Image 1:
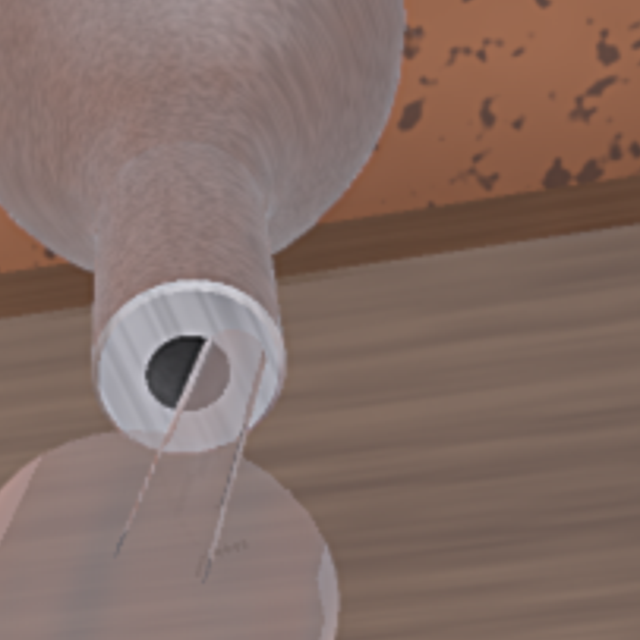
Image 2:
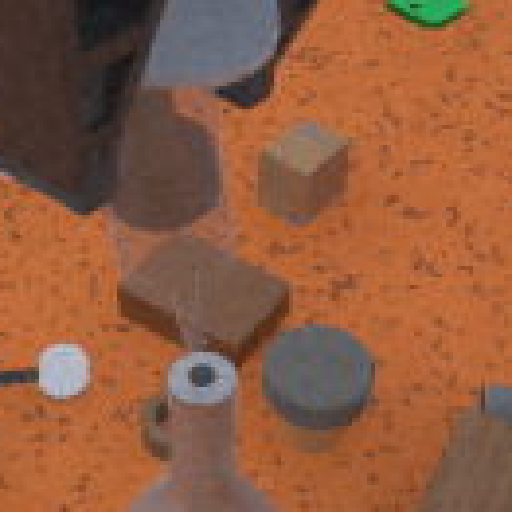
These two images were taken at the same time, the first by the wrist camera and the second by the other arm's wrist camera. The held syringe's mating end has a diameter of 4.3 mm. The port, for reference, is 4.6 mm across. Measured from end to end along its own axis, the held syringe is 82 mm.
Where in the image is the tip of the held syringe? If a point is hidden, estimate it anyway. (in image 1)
(232, 359)

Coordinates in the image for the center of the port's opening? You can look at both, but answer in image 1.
(187, 373)

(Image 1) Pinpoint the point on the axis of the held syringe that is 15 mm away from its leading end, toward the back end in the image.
(182, 503)

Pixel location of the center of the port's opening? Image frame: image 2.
(202, 375)

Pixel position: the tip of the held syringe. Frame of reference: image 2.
(195, 342)

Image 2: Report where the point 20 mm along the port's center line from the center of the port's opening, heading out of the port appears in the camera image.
(202, 285)

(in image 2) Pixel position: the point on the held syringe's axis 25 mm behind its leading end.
(175, 246)

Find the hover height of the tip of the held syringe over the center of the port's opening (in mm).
4

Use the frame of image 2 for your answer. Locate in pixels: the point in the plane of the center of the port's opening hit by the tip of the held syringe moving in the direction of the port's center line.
(195, 359)

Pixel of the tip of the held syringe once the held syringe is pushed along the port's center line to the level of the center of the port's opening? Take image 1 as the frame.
(229, 326)

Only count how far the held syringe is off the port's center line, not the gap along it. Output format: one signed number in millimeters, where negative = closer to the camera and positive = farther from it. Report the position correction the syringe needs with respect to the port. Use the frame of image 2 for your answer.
-3

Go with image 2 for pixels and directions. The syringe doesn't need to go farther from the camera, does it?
No, it doesn't.

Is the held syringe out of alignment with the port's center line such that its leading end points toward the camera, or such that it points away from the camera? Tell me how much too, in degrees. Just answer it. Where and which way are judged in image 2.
9 deg away

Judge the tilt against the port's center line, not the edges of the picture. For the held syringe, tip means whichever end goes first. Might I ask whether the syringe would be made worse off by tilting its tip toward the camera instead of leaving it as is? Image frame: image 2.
No

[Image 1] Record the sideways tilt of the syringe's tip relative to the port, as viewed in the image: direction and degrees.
Right, 11°
